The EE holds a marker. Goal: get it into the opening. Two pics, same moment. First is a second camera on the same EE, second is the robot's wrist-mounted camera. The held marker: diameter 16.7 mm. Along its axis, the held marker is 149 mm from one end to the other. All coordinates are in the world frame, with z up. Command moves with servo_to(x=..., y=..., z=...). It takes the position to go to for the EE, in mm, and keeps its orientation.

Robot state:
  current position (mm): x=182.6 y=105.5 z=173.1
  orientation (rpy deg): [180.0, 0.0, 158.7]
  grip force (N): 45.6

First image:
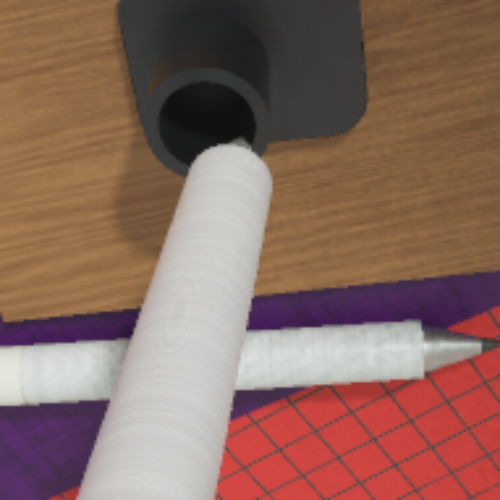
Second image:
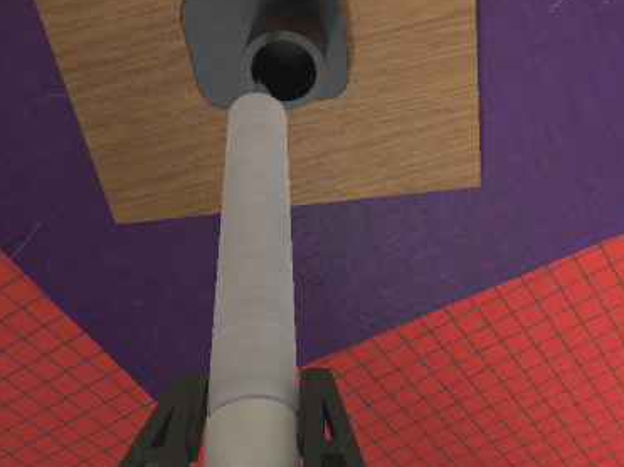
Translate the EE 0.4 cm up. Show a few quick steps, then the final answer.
Now at x=182.6 y=105.5 z=173.1
Move by x=0.0 y=0.0 z=4.0
x: 182.6 + 0.0 = 182.6
y: 105.5 + 0.0 = 105.5
z: 173.1 + 4.0 = 177.1
Answer: servo_to(x=182.6, y=105.5, z=177.1)
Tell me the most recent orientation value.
[180.0, 0.0, 158.7]
